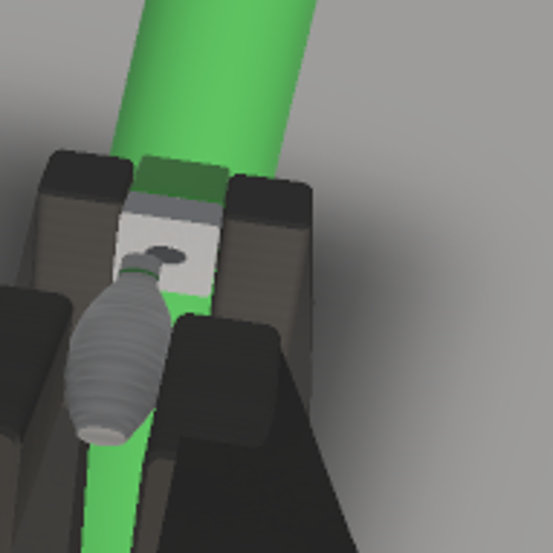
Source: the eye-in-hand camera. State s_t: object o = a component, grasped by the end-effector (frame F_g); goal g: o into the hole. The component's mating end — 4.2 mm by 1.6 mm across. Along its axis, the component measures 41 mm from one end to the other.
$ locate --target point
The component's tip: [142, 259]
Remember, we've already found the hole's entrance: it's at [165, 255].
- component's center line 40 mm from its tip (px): [103, 431]
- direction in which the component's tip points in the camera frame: [0.07, -0.42, 0.90]
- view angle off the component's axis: 21.7 degrees
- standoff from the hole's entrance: 3 mm
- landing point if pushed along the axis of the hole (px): [144, 252]
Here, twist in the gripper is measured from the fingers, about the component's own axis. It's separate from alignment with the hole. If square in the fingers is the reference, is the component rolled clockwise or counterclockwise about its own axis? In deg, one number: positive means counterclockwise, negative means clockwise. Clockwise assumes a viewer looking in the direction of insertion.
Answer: 0.0
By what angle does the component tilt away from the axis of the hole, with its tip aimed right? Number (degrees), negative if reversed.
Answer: -1.3
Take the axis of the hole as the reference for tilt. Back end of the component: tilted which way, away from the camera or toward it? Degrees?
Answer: Away from the camera, 2.2°
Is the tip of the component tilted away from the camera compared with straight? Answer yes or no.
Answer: no
